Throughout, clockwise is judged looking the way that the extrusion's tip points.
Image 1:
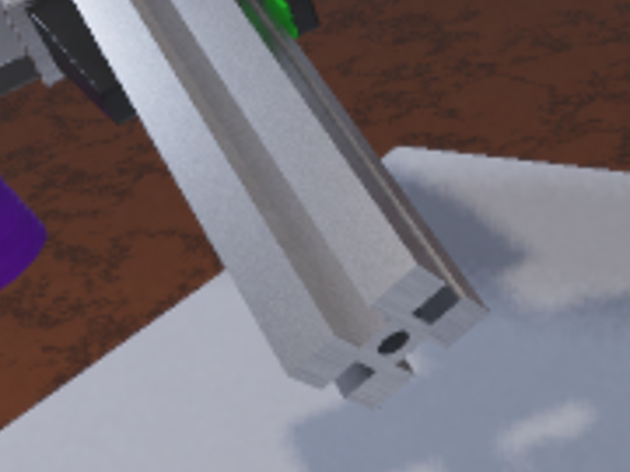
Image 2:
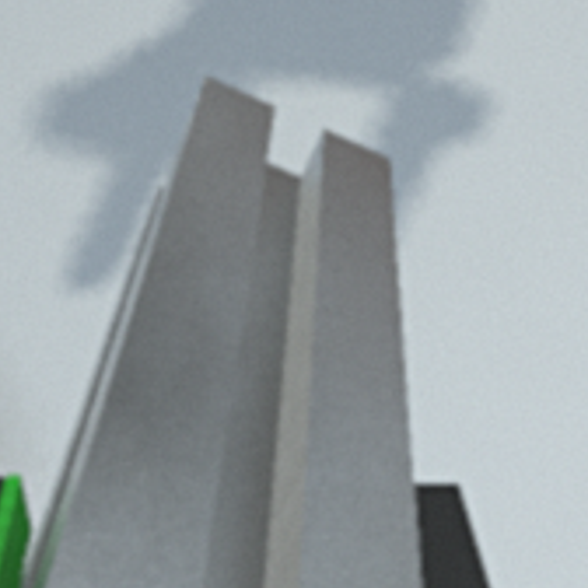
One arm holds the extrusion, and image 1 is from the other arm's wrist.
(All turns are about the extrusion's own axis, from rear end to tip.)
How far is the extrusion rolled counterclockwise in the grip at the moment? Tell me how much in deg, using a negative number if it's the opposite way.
-24
